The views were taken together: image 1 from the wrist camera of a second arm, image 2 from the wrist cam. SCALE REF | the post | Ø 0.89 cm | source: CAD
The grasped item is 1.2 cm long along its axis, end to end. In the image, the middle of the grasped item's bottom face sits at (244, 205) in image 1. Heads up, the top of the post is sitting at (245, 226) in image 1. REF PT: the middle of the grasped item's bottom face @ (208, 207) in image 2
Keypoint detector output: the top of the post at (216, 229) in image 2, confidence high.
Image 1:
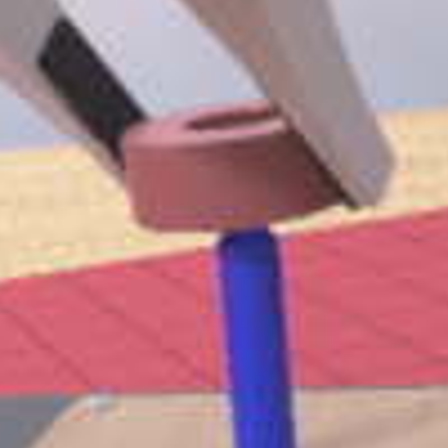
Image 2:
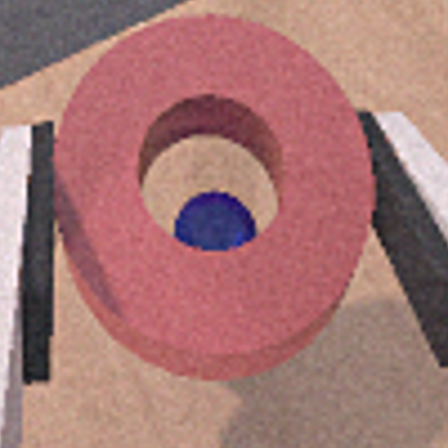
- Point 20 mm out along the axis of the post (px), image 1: (233, 80)
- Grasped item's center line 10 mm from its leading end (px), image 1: (234, 133)
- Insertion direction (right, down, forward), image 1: [0.10, 0.96, 0.25]
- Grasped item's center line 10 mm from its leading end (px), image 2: (210, 176)
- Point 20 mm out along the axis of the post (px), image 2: (229, 157)
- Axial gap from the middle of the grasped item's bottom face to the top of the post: 2.6 mm
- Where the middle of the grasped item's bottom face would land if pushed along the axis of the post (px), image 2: (207, 215)
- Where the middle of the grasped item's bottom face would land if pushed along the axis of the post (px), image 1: (246, 224)
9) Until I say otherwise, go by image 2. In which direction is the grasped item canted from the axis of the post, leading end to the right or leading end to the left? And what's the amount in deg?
Right, 1 degree
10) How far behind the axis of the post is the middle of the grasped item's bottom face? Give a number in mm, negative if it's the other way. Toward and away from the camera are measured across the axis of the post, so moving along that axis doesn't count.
1.1
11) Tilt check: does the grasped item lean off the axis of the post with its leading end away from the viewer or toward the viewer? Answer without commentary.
Away
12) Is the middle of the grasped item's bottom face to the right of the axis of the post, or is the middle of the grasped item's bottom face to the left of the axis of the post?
Left
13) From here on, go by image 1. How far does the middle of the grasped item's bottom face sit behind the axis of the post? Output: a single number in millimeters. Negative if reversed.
1.6
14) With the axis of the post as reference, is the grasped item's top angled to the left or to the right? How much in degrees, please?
Left, 3 degrees
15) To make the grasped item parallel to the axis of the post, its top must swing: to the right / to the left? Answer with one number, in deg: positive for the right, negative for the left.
3
